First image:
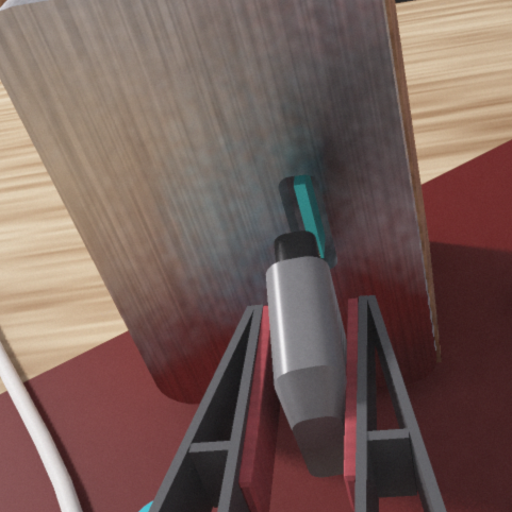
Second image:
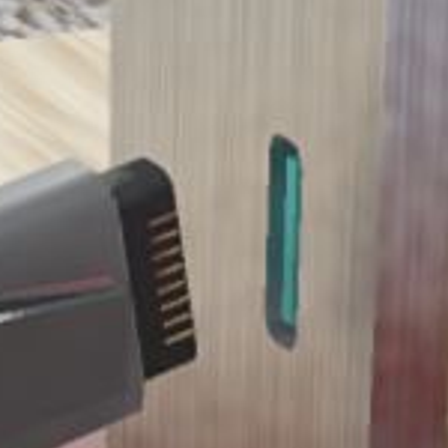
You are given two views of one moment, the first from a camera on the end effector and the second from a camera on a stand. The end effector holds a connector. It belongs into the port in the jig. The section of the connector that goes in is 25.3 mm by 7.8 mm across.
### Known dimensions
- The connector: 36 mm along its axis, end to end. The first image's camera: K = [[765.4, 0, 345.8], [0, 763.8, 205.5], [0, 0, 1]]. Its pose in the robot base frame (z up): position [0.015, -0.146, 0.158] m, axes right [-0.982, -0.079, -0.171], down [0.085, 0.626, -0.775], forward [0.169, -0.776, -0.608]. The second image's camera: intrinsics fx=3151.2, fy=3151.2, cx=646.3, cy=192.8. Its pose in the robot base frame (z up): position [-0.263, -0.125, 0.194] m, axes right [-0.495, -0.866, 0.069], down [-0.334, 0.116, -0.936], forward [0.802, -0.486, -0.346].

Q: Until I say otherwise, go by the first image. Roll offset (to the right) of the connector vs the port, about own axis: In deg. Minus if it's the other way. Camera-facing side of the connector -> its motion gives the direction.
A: 2
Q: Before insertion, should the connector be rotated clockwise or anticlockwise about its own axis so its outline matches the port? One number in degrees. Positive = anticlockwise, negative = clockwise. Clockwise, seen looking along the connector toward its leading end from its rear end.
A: 2
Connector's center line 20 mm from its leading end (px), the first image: x=314, y=362
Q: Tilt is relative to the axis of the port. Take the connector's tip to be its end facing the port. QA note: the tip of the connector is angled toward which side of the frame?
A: Left
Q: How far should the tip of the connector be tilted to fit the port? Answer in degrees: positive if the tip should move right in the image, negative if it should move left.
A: +9°
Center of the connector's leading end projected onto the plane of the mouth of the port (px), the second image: x=282, y=240
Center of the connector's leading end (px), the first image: x=304, y=272
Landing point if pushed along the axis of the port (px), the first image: x=308, y=224
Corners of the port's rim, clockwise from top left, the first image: x=275, y=178, x=316, y=173, x=339, y=268, x=302, y=272
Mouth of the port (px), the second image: x=283, y=242
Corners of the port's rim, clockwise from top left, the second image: x=269, y=126, x=303, y=149, x=296, y=358, x=263, y=332
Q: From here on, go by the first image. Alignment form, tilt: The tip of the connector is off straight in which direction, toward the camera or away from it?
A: The tip is off straight by 8° toward the camera.
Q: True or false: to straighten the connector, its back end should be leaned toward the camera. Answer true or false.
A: true
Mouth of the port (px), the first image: x=309, y=225
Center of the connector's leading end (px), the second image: x=168, y=259
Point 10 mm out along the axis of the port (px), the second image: x=204, y=255
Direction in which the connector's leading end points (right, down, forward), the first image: [-0.13, -0.73, 0.67]
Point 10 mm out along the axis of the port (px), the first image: x=306, y=257
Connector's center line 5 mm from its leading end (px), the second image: x=131, y=275
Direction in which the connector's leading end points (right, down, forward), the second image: [0.76, -0.34, 0.55]
